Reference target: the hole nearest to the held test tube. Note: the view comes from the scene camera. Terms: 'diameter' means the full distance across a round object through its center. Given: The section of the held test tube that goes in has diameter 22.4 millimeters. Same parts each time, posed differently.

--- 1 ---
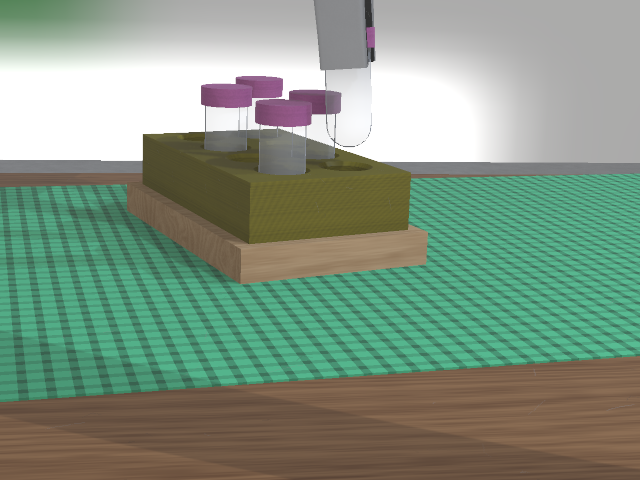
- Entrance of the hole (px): (345, 166)

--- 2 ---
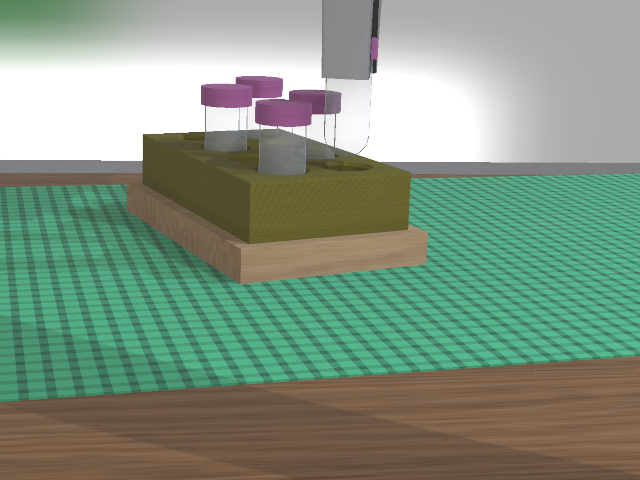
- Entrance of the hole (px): (345, 166)

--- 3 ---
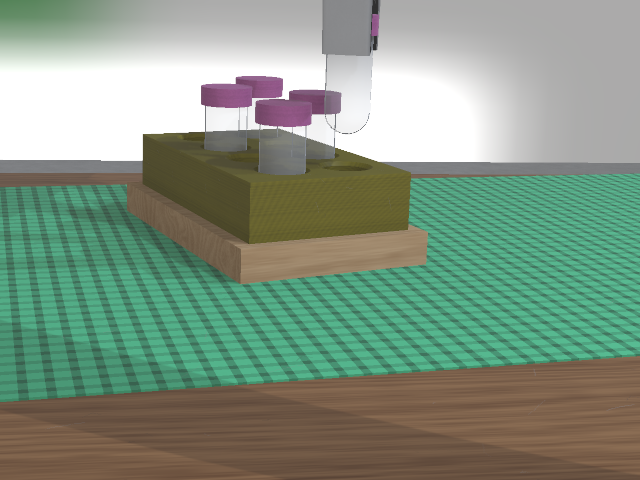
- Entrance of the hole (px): (345, 166)

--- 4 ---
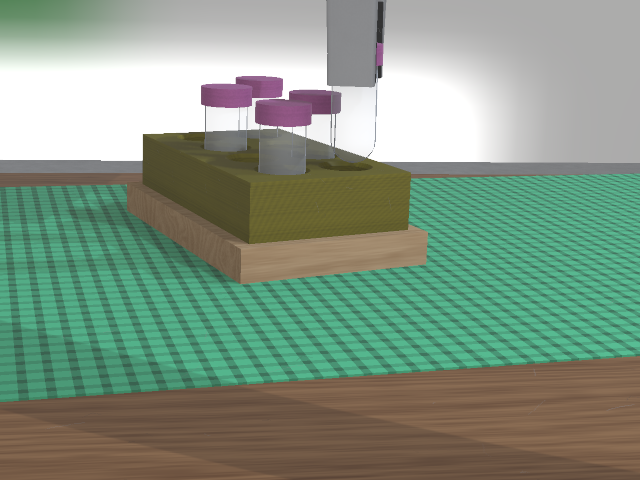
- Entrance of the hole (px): (345, 166)

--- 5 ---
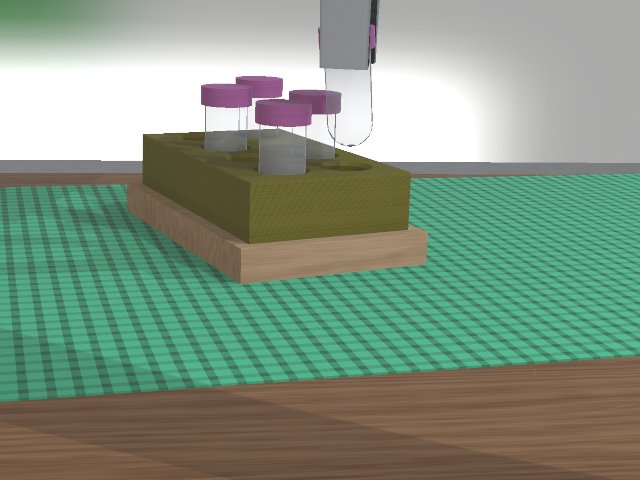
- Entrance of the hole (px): (345, 166)

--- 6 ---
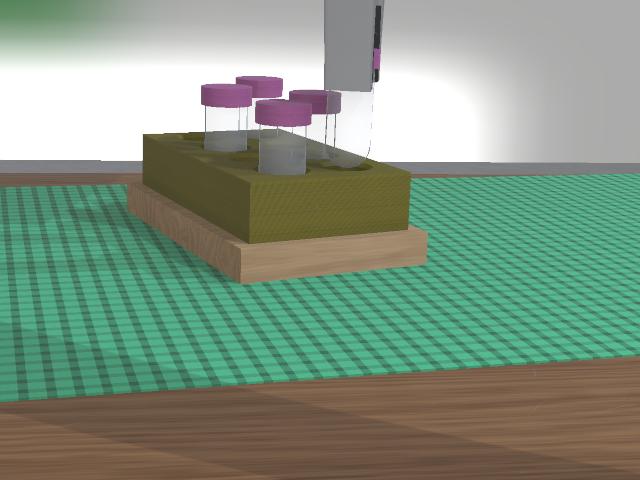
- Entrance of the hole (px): (345, 166)

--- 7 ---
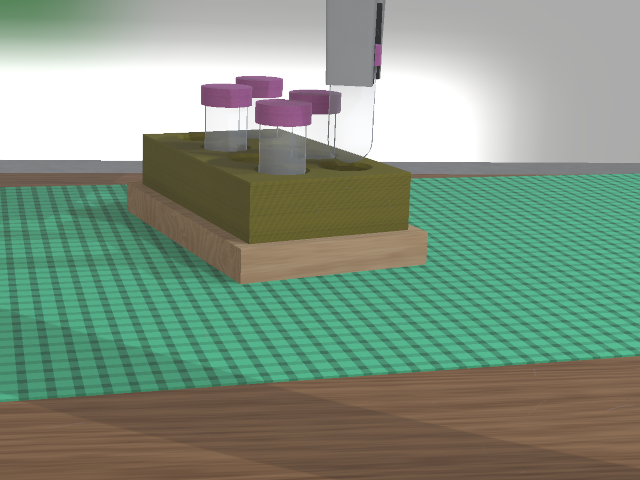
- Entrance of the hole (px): (345, 166)

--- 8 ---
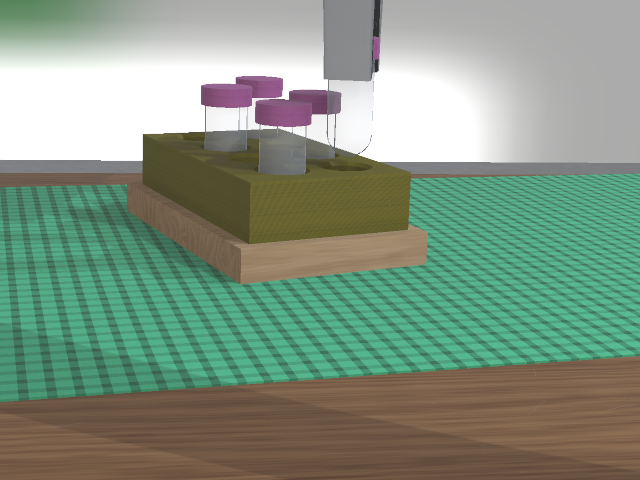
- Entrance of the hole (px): (345, 166)
